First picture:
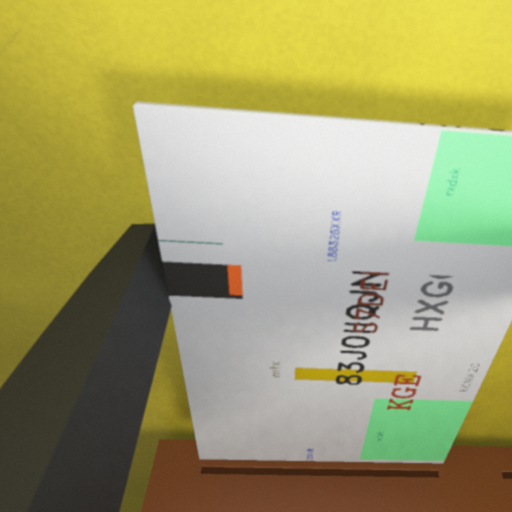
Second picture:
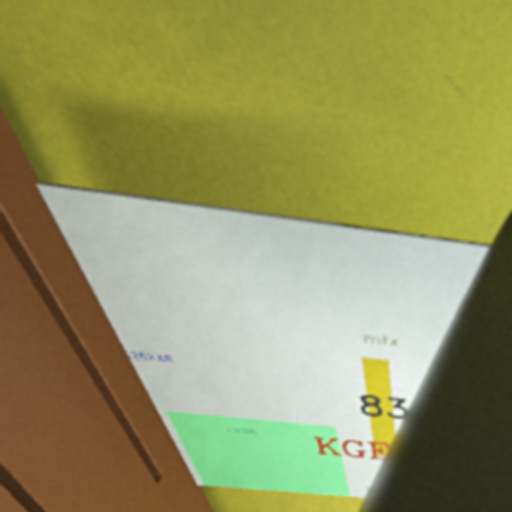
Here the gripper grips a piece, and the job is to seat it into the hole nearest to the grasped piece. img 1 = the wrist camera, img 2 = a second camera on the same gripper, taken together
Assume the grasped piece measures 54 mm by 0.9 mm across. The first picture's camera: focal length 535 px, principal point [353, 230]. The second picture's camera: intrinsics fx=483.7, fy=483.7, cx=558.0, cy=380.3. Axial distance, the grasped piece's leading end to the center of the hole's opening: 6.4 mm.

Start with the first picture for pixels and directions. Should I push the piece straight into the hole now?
Yes. It's lined up and straight, so push it straight in.
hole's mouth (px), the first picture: [322, 471]
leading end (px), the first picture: [323, 459]
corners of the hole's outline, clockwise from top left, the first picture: [205, 466], [434, 470], [435, 476], [204, 473]
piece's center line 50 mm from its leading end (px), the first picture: [345, 317]
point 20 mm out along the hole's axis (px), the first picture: [329, 428]
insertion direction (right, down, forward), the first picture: [-0.11, 0.74, 0.66]
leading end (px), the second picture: [137, 370]
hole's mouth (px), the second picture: [90, 365]
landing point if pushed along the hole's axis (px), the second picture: [89, 365]
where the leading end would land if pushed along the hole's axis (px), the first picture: [321, 472]
